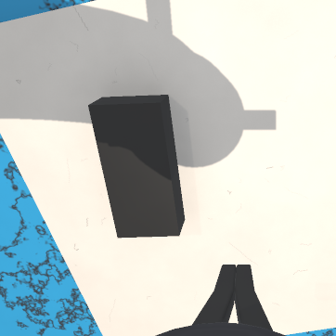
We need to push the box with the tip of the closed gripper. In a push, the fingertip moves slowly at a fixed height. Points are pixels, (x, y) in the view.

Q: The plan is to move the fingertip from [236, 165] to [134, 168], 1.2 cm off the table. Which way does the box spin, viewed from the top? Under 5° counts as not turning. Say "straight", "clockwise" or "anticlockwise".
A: straight

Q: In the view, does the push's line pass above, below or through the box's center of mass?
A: Through it

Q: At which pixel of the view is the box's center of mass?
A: [142, 168]

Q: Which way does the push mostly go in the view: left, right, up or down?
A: left
